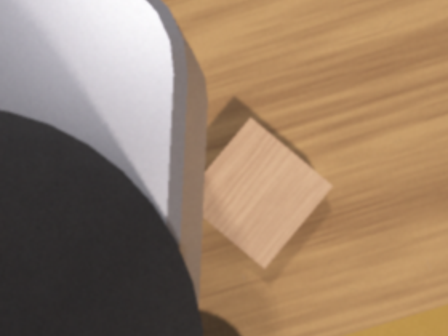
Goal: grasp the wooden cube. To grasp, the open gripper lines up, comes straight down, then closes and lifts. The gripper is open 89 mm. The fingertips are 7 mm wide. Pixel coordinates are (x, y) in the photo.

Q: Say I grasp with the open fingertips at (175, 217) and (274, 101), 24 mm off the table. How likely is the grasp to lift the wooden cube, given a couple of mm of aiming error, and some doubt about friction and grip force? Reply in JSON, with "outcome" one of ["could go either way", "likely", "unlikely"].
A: {"outcome": "likely"}
